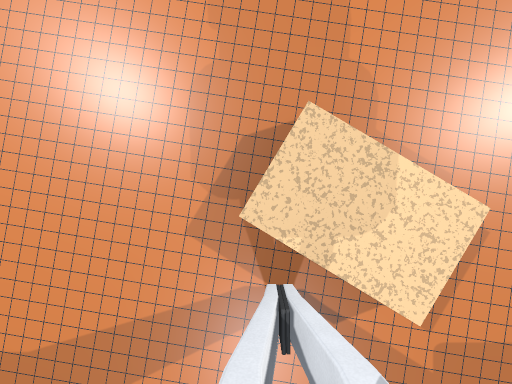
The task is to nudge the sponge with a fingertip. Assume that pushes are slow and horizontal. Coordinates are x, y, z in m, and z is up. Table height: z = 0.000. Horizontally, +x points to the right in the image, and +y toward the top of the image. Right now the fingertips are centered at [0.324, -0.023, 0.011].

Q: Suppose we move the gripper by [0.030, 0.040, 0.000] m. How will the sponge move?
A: It slides along with almost no turn.

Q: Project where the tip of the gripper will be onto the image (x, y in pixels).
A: [335, 226]
